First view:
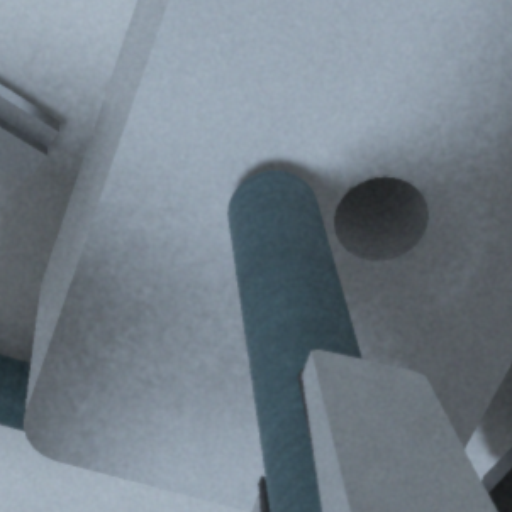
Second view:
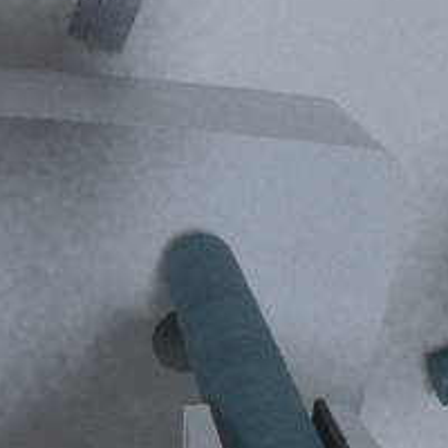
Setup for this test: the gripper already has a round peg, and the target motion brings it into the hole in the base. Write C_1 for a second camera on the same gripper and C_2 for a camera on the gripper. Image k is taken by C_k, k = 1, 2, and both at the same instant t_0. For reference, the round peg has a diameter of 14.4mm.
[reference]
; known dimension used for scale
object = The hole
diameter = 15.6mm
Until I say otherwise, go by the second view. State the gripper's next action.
Shift the round peg 6.5 mm left and 18.1 mm away from the camera. Then push it straight in.
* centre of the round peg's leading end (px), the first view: (272, 212)
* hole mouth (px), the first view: (382, 222)
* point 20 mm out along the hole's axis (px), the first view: (403, 281)
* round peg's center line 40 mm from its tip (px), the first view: (300, 341)
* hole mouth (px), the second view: (189, 342)
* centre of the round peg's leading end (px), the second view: (199, 267)
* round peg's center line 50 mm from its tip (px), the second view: (247, 390)
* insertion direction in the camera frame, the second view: [0.02, -0.47, 0.88]
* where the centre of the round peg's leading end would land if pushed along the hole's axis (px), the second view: (195, 256)
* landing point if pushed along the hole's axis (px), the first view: (269, 195)
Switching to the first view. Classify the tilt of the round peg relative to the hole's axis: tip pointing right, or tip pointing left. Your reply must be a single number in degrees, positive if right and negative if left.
-0.5
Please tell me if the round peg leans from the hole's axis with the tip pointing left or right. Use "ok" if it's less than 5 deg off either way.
ok
